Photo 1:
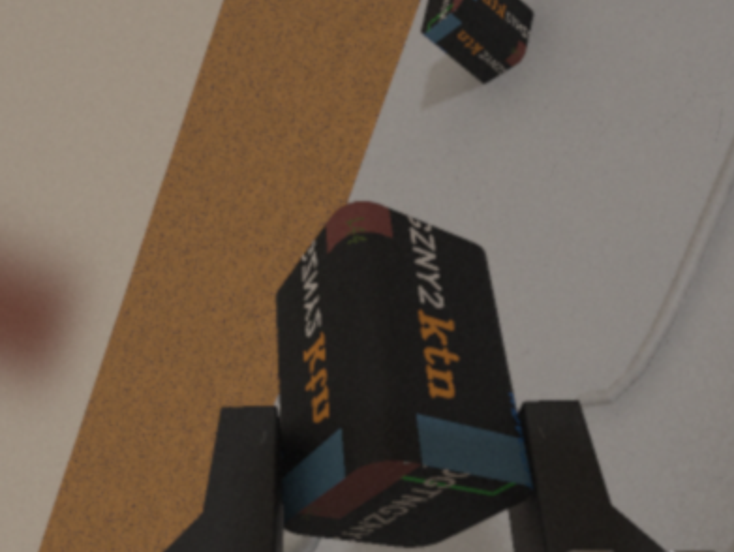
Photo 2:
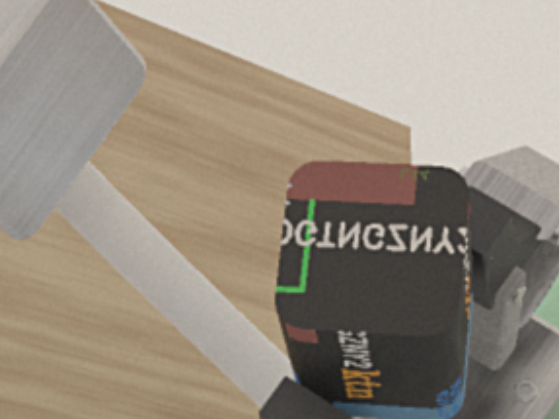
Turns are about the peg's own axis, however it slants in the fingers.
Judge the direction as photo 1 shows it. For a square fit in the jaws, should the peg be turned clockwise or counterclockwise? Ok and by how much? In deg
counterclockwise, 30 degrees
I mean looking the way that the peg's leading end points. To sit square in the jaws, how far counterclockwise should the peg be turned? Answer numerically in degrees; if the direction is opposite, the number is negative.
30
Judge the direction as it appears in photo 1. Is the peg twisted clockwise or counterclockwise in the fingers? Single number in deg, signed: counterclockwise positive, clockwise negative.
-30
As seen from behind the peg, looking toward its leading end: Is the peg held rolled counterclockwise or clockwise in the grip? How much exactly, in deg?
clockwise, 30 degrees
